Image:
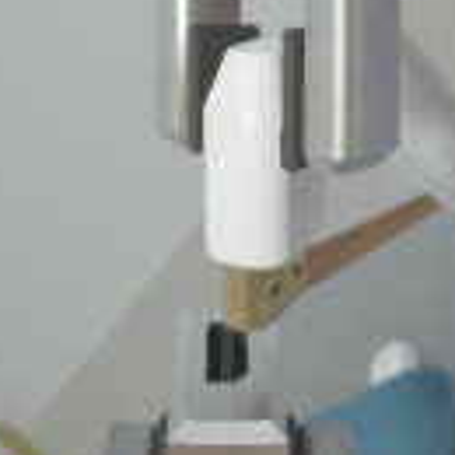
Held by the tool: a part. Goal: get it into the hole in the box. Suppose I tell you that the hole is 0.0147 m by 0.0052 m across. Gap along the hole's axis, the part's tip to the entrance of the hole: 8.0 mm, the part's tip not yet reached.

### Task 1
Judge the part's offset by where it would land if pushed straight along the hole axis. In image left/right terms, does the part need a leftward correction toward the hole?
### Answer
Yes
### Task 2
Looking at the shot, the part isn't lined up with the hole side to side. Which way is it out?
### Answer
Right
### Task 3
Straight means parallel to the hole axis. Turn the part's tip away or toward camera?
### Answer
away
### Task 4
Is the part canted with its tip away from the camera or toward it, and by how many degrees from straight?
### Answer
Tip toward the camera, 3°
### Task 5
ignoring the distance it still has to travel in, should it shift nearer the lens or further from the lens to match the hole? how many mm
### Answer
further from the lens, 2.2 mm
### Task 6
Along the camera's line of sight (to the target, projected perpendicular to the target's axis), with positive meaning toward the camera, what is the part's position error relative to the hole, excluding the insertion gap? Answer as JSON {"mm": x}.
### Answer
{"mm": 2.2}
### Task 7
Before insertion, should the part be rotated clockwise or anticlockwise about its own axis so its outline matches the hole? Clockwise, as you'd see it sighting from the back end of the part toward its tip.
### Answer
Anticlockwise
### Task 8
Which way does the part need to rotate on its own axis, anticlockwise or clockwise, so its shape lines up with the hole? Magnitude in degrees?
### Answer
Anticlockwise, 28 degrees
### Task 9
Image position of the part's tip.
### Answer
(269, 307)
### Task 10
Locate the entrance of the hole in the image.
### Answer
(227, 351)
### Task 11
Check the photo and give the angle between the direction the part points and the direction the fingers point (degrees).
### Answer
7 degrees
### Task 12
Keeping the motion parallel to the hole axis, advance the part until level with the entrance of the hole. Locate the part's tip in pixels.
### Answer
(268, 361)
